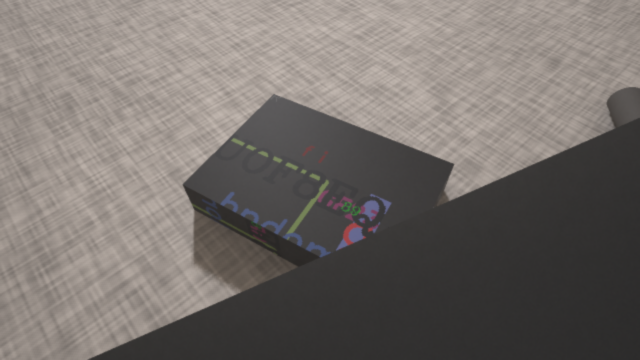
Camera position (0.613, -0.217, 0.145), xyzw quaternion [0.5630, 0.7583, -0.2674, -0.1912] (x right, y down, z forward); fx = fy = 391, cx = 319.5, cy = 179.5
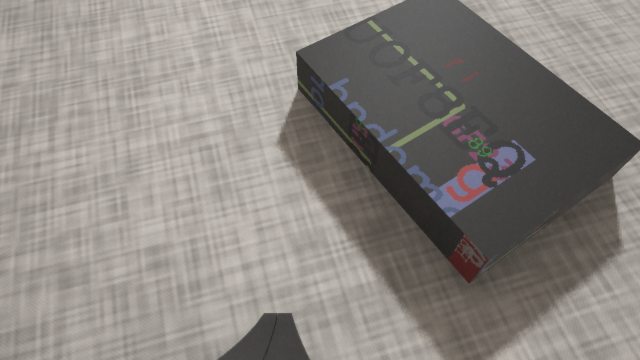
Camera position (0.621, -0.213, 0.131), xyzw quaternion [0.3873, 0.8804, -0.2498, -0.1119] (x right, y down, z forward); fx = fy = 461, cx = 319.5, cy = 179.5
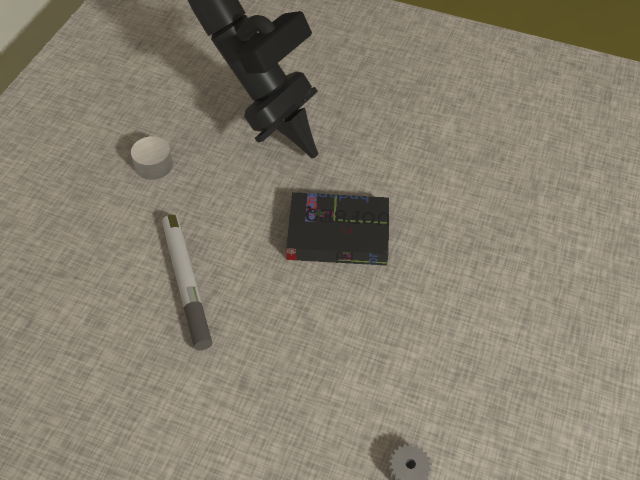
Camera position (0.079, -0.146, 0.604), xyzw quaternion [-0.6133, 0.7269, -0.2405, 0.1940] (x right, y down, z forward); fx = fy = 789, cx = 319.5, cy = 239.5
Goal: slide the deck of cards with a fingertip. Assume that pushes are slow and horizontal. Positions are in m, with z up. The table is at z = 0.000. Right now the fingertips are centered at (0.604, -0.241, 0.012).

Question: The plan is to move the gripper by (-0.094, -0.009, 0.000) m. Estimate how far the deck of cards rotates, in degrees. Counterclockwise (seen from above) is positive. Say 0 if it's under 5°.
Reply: 0

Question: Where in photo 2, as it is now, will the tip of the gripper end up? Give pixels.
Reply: (455, 97)

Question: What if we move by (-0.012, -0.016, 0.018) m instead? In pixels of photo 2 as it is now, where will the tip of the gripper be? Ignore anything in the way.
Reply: (261, 217)

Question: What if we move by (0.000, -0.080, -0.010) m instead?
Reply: (112, 165)

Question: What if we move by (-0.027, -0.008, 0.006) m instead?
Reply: (326, 219)
